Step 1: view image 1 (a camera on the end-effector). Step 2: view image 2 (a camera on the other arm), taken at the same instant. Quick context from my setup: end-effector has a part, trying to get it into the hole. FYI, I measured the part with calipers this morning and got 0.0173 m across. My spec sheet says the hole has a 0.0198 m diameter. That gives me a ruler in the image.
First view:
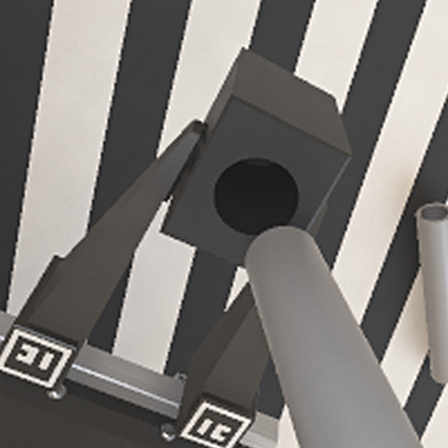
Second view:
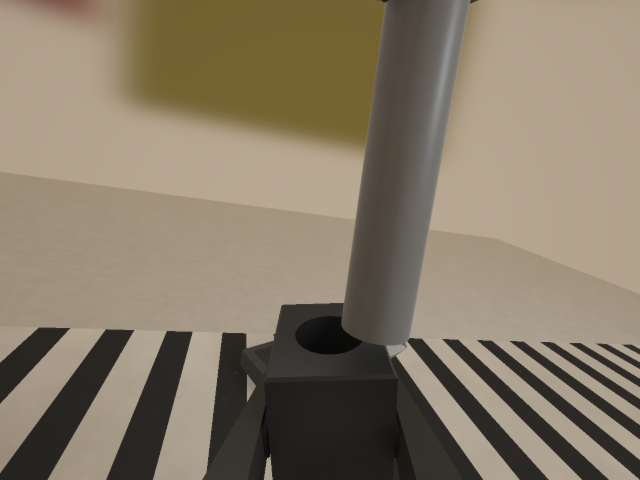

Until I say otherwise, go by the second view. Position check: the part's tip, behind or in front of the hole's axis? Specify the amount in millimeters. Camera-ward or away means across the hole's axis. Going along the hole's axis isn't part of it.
7.6 mm in front
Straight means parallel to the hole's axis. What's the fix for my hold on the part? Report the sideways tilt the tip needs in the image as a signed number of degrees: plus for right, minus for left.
8°
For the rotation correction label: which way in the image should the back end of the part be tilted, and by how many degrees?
Left, 8°
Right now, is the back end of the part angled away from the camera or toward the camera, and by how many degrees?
Away from the camera, 6 degrees
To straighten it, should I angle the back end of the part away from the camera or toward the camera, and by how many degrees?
Toward the camera, 6 degrees
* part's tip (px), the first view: [282, 259]
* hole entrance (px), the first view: [256, 197]
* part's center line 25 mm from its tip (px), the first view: [304, 314]
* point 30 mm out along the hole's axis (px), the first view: [252, 256]
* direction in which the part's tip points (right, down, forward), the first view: [-0.30, -0.37, 0.88]
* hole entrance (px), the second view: [329, 333]
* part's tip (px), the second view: [374, 328]
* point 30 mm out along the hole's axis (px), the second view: [327, 231]
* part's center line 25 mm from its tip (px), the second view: [390, 231]
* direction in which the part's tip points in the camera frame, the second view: [-0.12, 0.98, 0.17]
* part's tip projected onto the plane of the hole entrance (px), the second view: [374, 350]
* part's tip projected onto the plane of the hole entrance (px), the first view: [282, 247]
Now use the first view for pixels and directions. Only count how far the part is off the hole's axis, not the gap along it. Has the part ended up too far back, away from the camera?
Yes
